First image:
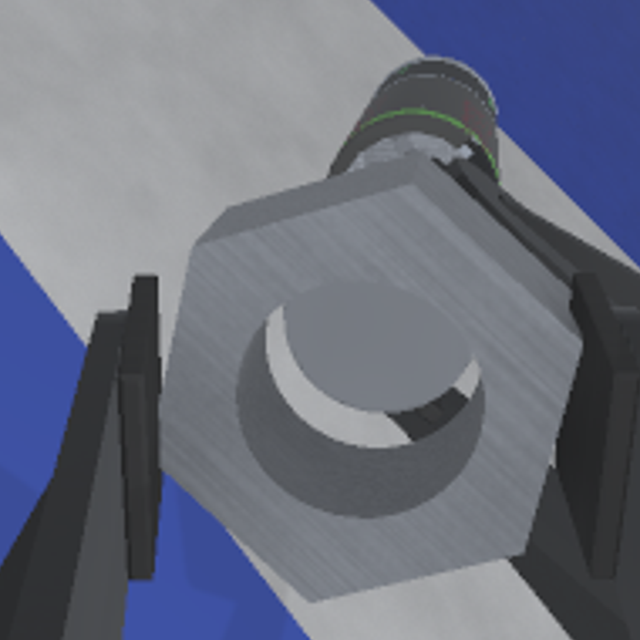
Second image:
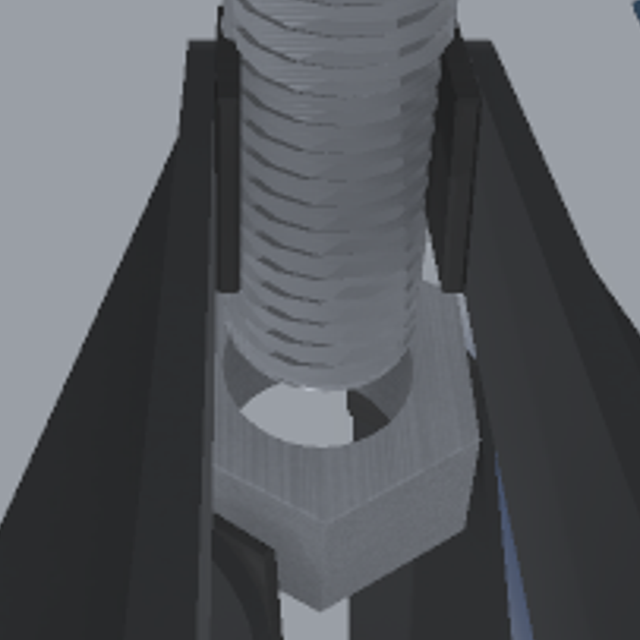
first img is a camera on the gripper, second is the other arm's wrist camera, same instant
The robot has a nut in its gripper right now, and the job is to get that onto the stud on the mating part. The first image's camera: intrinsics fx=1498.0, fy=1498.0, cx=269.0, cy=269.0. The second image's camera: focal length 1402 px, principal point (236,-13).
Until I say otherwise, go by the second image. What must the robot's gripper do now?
It's lined up and straight, so guide it straight on.
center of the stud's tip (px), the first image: (380,321)
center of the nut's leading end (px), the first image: (374,343)
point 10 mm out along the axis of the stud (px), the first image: (374,344)
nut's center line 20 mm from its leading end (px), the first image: (359,400)
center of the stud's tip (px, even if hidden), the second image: (320,315)
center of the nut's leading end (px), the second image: (317,363)
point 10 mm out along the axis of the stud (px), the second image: (317,365)
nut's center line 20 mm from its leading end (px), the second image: (313,452)
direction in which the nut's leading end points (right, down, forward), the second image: [0.00, -0.78, -0.63]
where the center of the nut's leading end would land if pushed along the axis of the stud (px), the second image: (320,315)
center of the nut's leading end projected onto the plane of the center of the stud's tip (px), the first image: (380,321)
